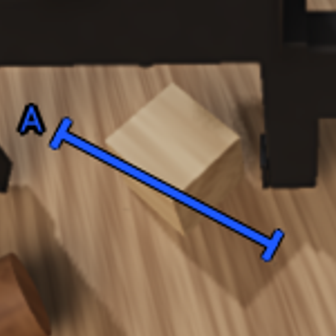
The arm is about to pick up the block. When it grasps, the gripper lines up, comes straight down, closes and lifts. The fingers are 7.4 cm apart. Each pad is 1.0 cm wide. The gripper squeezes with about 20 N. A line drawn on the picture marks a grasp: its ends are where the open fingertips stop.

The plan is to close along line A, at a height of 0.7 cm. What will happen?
It's held firmly, and lifts cleanly.
